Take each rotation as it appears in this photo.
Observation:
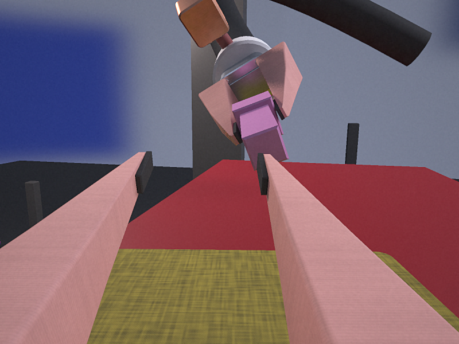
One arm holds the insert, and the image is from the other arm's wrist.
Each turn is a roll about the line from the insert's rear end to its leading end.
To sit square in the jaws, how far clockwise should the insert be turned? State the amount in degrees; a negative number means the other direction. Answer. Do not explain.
-10
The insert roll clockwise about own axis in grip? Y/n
Yes
